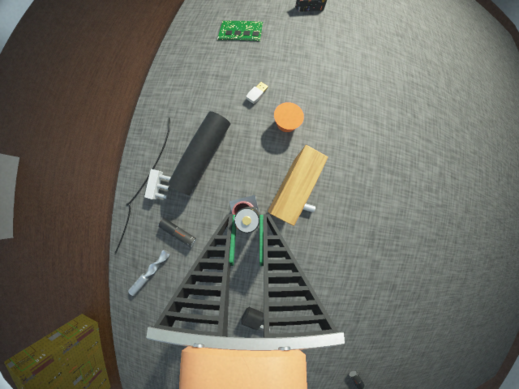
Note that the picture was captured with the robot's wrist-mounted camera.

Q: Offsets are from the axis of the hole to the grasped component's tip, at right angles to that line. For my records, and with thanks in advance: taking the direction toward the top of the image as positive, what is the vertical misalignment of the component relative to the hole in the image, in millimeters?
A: -2.0 mm
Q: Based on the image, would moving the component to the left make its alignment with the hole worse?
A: No
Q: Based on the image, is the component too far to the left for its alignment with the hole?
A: No
